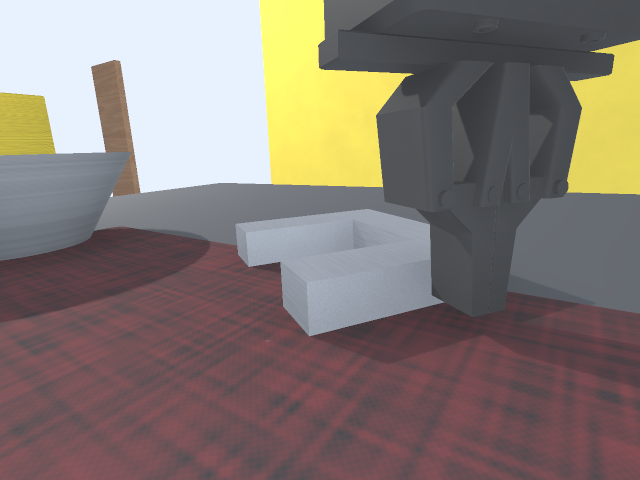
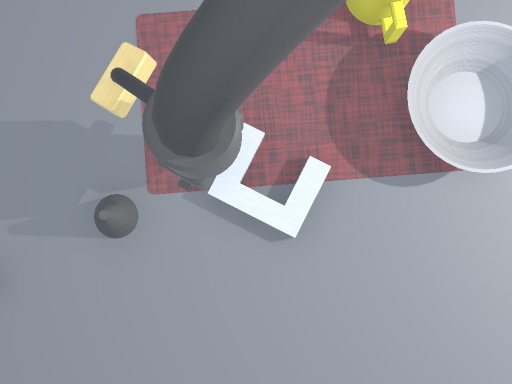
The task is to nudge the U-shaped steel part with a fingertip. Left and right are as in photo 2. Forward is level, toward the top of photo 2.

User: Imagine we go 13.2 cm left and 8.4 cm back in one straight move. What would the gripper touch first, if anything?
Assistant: The cone
